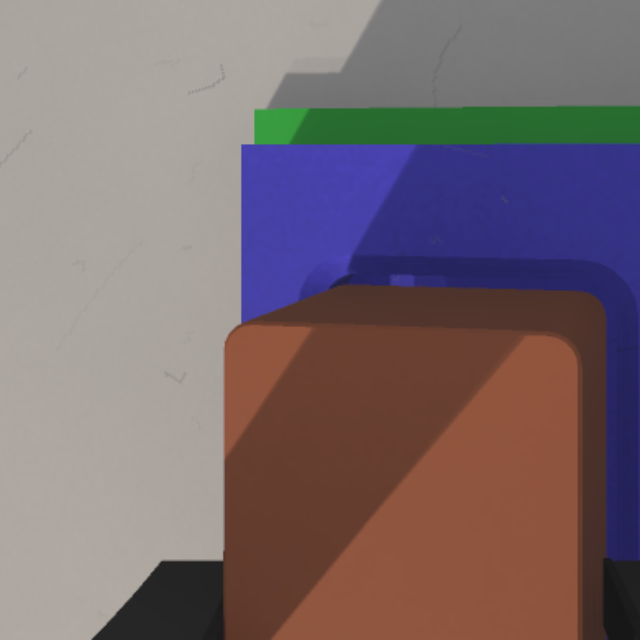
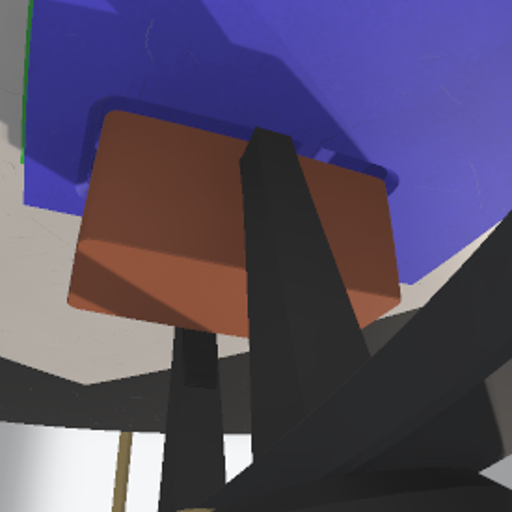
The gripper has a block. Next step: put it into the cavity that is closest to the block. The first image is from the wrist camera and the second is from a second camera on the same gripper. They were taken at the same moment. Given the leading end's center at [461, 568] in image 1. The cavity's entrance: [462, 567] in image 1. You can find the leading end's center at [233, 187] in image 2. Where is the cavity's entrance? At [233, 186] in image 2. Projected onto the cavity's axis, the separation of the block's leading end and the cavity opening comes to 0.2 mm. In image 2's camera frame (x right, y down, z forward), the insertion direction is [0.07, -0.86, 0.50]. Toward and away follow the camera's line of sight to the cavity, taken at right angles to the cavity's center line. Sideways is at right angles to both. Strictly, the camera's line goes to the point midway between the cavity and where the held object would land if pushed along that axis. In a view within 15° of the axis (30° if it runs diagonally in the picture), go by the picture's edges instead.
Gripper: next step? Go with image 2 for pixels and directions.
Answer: It's lined up and straight, so push it straight in.

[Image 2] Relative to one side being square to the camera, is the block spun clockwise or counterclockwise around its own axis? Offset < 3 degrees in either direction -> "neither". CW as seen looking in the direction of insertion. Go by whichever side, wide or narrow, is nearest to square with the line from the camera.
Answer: clockwise

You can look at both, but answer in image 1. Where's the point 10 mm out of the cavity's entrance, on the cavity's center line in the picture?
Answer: [438, 611]

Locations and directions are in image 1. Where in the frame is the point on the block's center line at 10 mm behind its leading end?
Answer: [437, 612]

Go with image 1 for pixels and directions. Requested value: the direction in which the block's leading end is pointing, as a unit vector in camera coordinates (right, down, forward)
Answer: [0.23, 0.00, 0.97]

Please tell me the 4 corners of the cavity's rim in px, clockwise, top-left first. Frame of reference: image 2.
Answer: [103, 101], [395, 178], [324, 248], [83, 196]

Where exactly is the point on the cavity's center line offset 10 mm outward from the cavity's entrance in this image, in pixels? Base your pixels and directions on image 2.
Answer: [232, 232]

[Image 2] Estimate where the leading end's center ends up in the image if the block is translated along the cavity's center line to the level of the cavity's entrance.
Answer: [233, 186]

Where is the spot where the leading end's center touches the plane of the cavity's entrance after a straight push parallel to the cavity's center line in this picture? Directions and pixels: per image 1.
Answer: [461, 568]
